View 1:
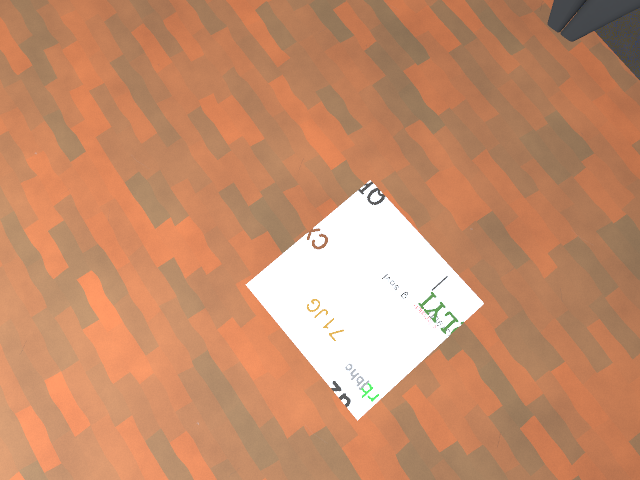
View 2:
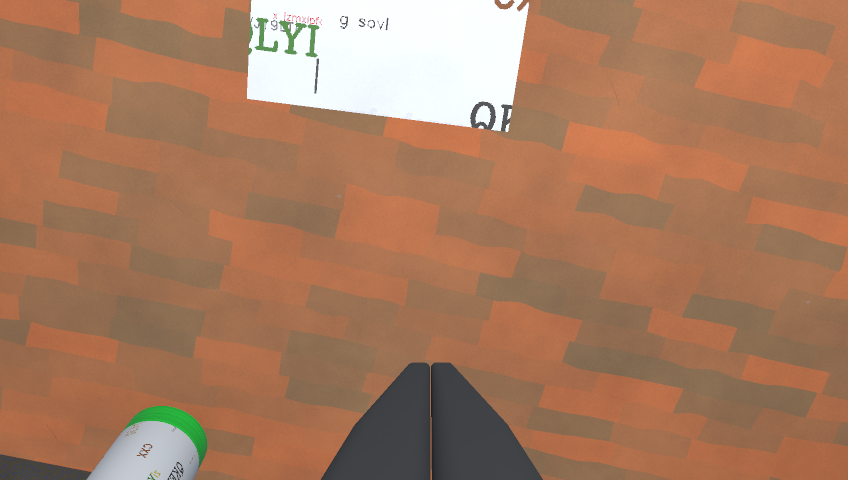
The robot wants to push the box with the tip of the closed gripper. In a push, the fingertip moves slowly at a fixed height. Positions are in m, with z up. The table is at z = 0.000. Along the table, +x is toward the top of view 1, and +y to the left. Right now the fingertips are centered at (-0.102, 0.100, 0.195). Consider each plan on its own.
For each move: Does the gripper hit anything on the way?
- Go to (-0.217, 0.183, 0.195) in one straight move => No.
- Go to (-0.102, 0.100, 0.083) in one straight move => No.
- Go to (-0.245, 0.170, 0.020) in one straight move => Yes.
